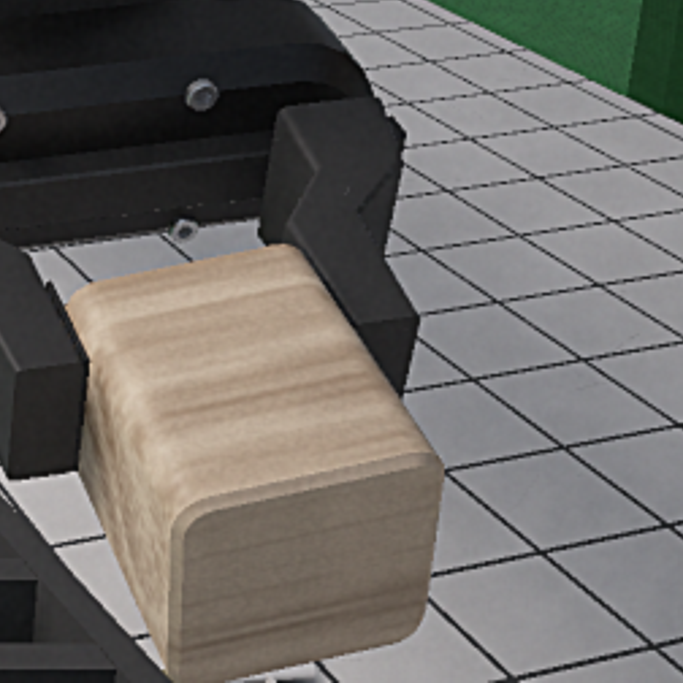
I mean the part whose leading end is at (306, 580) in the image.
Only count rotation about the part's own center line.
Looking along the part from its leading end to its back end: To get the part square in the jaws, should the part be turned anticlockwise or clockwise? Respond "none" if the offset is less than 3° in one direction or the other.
Clockwise

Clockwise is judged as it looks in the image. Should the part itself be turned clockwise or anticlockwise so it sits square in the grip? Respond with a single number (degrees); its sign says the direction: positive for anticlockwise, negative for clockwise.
-5
